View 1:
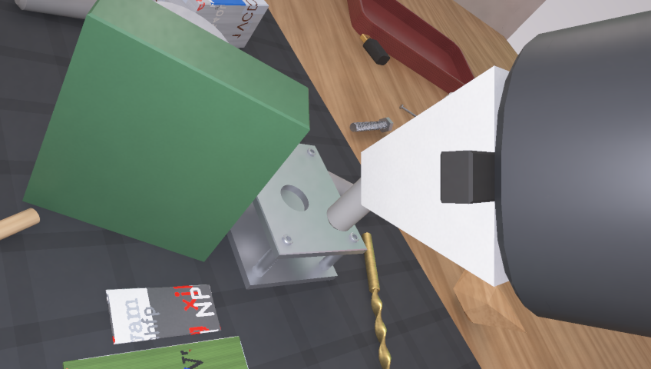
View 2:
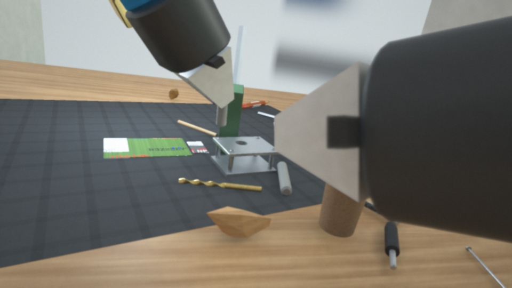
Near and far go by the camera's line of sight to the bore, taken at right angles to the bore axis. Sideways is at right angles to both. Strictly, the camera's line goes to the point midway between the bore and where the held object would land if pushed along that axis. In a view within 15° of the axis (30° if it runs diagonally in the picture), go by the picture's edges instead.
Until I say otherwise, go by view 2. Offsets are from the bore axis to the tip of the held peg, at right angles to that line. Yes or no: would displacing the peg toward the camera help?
No
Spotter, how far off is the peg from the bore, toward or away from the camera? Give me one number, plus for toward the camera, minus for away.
+6 mm
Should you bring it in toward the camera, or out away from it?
Out away from it
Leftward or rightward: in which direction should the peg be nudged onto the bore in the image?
Rightward
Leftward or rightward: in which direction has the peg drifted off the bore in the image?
Leftward
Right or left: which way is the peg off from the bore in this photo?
It's off to the left.
